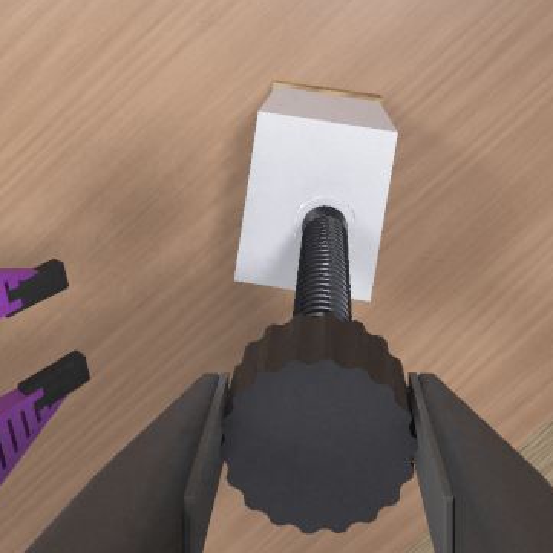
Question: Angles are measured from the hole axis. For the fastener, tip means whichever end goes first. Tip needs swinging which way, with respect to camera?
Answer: Away from the camera.
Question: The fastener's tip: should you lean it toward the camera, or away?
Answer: away
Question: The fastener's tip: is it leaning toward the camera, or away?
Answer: toward
